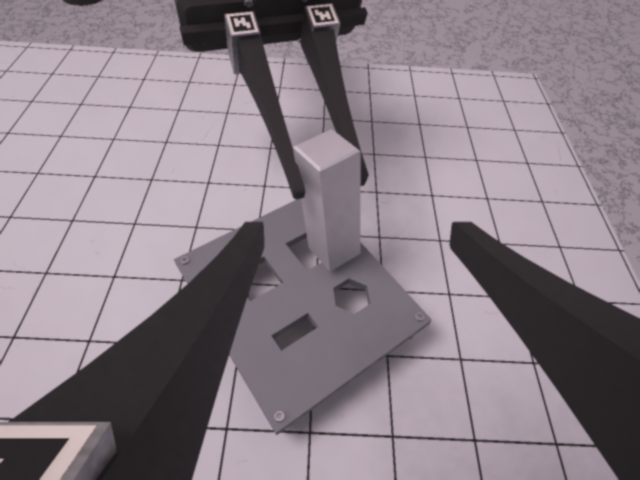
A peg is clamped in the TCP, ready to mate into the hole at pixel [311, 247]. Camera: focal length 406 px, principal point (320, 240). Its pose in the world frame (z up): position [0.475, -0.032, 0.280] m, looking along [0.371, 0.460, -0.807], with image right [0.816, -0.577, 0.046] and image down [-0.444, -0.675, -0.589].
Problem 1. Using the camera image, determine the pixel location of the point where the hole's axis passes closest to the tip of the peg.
(312, 244)
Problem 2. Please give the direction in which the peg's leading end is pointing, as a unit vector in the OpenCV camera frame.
[0.08, 0.65, 0.76]
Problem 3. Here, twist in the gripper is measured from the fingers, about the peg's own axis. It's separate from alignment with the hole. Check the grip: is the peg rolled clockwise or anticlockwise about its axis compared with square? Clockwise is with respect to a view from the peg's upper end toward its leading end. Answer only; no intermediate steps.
anticlockwise
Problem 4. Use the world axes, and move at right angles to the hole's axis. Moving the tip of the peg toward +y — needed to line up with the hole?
yes
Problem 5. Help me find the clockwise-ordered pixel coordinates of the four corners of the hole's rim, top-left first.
(285, 243), (316, 226), (338, 252), (306, 270)
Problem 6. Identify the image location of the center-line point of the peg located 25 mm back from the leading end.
(332, 226)
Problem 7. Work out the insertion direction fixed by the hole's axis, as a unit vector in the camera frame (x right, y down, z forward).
[-0.05, 0.59, 0.81]
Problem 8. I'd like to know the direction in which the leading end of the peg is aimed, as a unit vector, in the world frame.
[0.06, -0.13, -0.99]
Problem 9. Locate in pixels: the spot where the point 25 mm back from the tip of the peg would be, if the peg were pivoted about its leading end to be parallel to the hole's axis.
(337, 228)
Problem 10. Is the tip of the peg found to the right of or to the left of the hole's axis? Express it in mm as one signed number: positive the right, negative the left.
15.1
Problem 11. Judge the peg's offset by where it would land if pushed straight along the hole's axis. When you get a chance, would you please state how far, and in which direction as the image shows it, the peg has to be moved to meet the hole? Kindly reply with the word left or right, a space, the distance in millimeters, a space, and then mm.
left 15.1 mm
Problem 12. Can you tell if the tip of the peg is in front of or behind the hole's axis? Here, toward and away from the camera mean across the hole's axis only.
in front
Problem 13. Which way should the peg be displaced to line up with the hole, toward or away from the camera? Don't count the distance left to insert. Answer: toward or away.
away
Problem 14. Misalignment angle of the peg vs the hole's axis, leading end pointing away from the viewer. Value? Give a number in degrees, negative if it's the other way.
-4
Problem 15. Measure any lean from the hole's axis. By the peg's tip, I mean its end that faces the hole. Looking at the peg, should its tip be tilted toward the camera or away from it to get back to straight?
away
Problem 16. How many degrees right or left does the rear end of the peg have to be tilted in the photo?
7° right.
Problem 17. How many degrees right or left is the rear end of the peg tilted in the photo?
7° left.
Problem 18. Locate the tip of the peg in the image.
(334, 251)
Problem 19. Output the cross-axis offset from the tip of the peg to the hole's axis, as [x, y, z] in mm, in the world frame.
[-9.0, 12.7, 0.0]
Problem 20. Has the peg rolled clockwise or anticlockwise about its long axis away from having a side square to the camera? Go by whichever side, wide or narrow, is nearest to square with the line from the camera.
anticlockwise
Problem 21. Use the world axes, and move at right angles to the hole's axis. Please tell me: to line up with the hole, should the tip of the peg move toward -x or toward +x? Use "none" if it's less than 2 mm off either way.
-x
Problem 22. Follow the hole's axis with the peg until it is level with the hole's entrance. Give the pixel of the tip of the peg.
(334, 254)
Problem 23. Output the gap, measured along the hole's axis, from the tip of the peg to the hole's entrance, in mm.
3.7
